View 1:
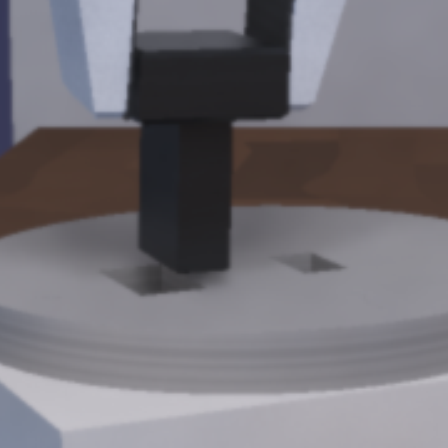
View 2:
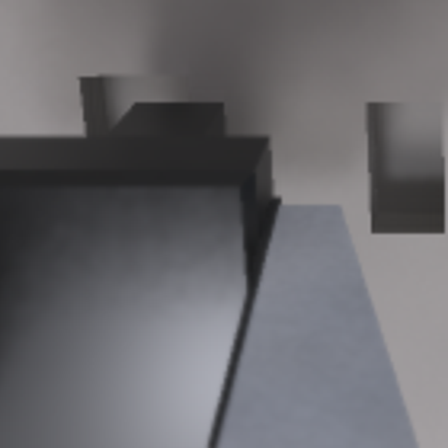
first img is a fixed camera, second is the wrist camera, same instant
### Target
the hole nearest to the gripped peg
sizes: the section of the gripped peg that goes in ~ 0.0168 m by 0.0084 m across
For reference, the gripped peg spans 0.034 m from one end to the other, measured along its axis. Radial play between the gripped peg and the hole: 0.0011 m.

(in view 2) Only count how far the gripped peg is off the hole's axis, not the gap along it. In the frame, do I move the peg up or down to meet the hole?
up
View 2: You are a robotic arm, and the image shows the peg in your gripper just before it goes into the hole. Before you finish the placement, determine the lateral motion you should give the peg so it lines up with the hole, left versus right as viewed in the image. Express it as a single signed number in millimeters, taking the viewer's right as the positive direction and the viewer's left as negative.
-4.9 mm
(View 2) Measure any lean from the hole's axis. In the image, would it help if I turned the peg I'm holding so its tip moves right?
Yes
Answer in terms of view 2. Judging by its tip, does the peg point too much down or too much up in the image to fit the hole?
up
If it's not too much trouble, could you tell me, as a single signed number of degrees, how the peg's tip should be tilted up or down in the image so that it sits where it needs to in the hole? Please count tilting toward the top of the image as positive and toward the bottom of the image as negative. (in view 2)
-1.5°
